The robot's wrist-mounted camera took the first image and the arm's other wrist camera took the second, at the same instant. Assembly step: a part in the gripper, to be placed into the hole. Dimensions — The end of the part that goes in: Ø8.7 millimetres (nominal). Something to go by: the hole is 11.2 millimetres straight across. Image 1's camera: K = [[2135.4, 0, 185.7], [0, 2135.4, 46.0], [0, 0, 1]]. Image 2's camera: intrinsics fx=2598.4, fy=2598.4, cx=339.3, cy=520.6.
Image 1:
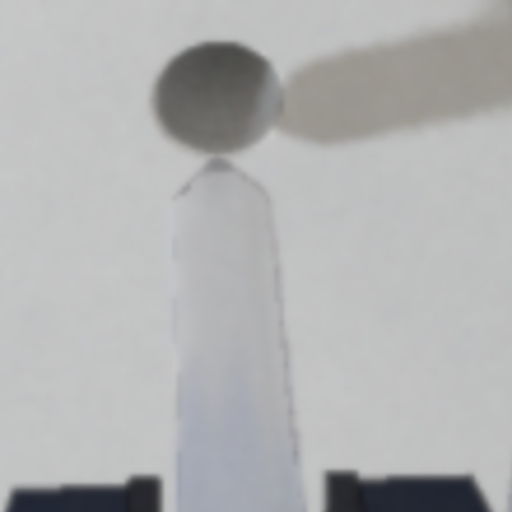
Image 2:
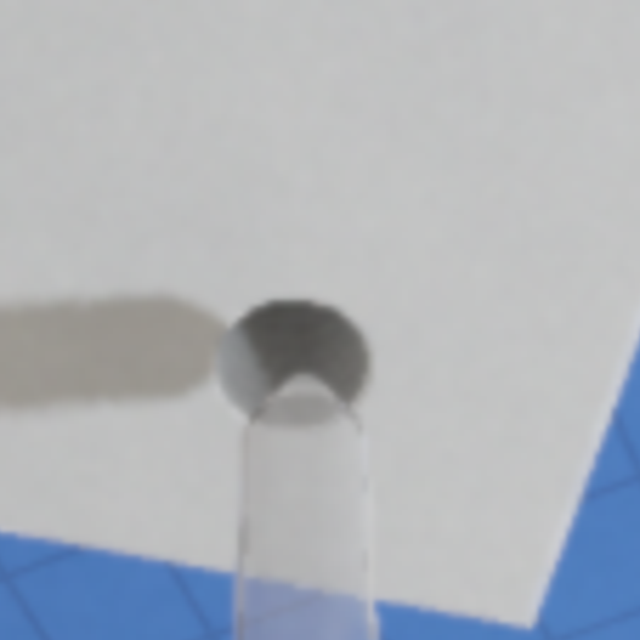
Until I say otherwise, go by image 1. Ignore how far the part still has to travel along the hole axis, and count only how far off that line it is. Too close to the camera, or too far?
Too far.
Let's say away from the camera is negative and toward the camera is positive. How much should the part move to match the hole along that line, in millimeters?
+2.7 mm
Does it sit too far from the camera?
Yes.
